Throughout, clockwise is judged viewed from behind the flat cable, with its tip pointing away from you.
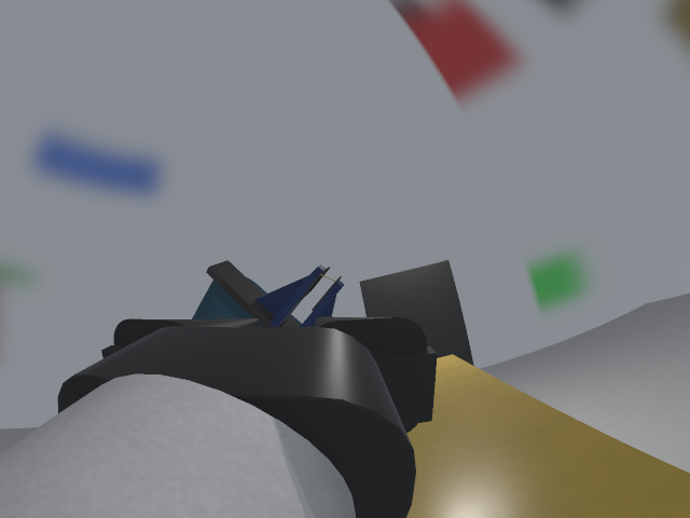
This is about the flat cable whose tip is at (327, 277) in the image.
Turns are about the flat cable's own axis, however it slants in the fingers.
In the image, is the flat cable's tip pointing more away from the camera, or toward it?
Toward
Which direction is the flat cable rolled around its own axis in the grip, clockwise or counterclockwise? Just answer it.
Clockwise
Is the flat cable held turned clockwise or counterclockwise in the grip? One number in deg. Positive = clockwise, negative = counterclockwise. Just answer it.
17
